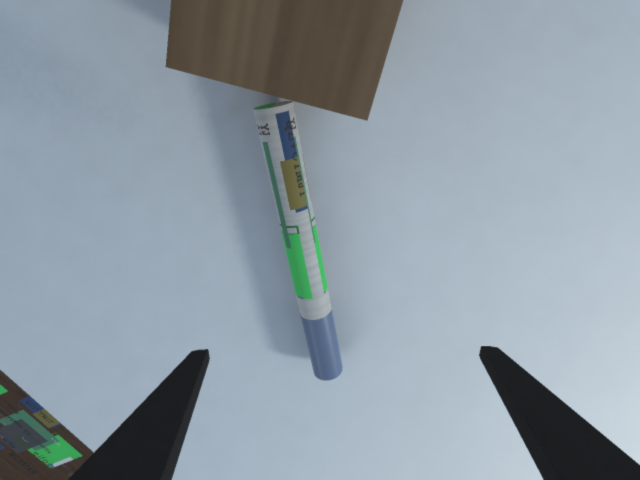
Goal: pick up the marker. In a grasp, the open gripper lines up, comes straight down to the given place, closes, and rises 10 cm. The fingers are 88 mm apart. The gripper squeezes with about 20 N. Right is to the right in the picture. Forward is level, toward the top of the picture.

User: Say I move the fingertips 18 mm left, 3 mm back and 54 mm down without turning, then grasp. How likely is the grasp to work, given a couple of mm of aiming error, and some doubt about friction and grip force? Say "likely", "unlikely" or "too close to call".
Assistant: unlikely

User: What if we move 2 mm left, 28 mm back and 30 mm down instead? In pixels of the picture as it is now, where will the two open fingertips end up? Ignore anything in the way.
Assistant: (228, 355) and (436, 352)
